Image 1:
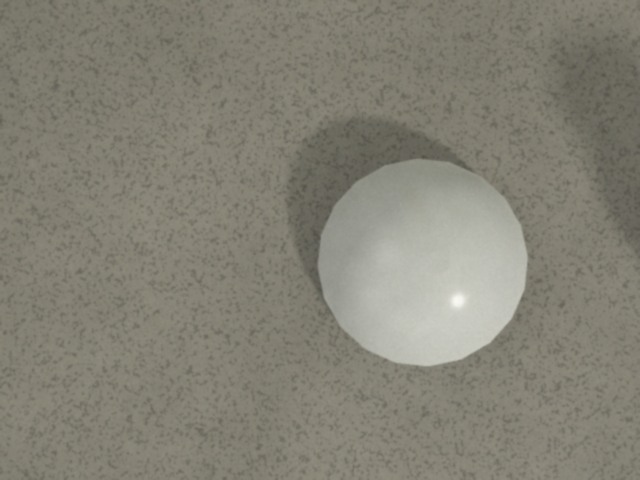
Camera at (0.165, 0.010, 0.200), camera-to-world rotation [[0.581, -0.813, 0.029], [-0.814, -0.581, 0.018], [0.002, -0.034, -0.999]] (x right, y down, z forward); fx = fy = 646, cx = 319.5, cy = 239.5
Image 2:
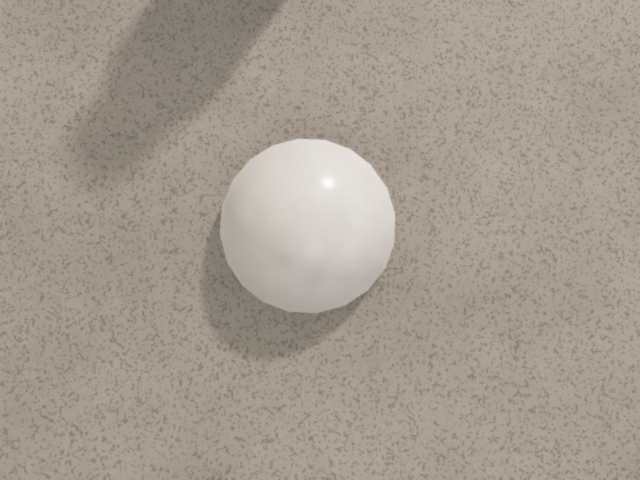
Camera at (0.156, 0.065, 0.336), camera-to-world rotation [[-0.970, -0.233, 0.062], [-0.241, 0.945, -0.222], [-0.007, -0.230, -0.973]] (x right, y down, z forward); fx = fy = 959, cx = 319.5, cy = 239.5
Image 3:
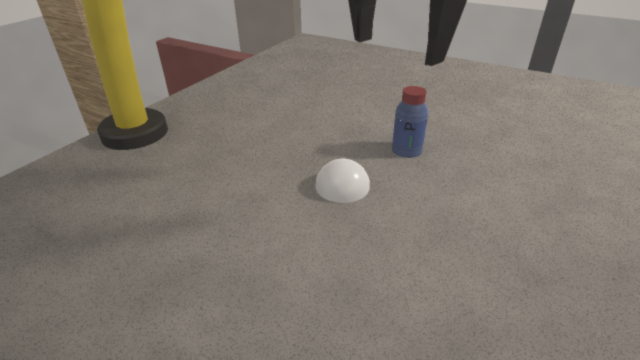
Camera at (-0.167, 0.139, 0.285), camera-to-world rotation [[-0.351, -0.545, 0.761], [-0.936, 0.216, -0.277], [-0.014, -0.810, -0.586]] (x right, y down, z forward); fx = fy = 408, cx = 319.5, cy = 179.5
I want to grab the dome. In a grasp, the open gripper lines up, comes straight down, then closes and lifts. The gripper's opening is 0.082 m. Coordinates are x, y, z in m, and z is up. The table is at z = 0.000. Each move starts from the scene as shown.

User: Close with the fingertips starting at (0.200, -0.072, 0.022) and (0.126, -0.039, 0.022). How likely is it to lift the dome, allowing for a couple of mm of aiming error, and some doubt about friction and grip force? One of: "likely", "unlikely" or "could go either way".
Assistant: unlikely

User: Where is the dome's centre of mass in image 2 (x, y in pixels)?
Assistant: (307, 218)

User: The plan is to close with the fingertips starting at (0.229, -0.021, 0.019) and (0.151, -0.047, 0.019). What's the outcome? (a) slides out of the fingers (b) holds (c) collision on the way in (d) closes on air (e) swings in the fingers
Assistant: a
